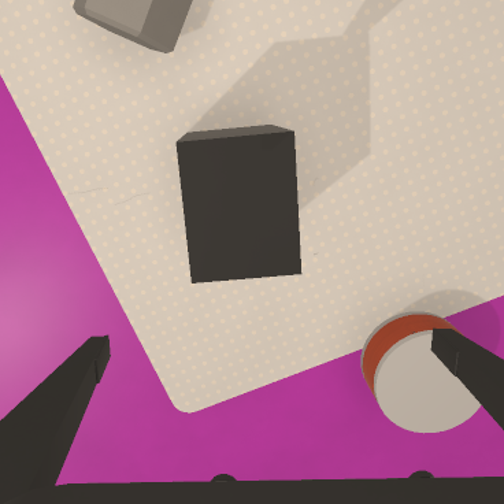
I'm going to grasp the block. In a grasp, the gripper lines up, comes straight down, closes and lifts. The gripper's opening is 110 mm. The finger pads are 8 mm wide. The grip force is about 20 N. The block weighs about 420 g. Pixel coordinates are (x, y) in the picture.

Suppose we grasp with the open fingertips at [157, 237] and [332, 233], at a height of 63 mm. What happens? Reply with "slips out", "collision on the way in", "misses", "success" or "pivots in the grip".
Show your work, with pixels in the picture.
Way in: clear.
The fingers overlap it by 32 mm from their tips.
Width at the pads: 62 mm
Once gripped, the pads press on it about 5° from head-on.
Weight: about 420 g
Center of mass: [236, 193], 24 mm horizontally from the middle of where it's gripped
The pads can hold that.
Answer: success
